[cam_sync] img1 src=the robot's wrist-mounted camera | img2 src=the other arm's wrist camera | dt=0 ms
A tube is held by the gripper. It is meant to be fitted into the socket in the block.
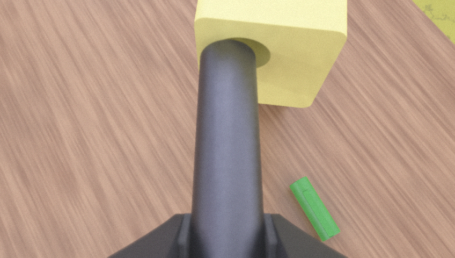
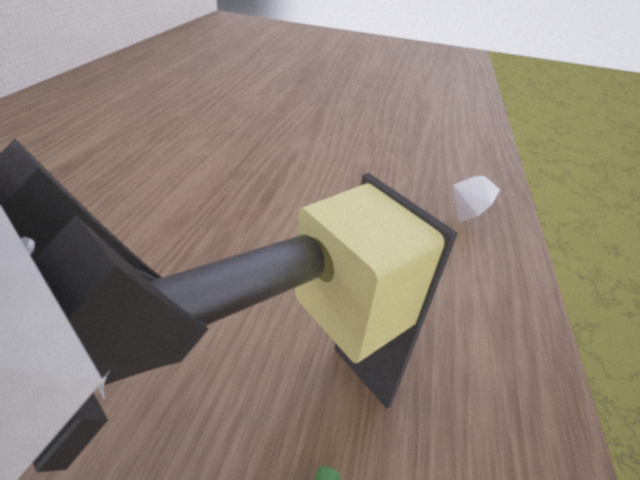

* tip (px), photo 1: (227, 60)
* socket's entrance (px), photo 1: (241, 54)
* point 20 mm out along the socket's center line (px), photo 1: (236, 98)
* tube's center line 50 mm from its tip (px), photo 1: (227, 170)
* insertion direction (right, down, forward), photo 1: [0.11, -0.93, 0.35]
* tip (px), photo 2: (307, 257)
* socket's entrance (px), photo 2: (318, 259)
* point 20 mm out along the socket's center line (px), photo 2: (284, 275)
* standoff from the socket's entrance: 2.8 mm
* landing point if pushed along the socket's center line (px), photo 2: (312, 255)
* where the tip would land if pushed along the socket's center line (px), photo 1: (228, 54)
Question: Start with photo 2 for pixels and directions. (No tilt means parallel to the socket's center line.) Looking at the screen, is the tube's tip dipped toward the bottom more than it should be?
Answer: Yes
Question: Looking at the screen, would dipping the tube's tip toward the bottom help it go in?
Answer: No
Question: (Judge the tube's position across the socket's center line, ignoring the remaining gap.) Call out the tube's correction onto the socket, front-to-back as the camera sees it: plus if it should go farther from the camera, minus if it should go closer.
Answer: -3.9 mm
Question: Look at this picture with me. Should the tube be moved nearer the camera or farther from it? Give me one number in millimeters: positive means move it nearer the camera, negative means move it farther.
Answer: +3.9 mm
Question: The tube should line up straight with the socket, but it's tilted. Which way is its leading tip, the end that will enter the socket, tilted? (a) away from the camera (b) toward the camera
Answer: a
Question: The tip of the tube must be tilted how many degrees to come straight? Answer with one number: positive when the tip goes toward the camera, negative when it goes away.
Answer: +13°
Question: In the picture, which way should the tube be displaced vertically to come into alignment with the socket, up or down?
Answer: Down
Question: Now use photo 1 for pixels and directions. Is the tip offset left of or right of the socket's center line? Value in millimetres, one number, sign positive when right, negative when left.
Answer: -5.2
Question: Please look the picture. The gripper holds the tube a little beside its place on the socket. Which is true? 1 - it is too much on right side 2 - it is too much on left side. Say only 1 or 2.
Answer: 2
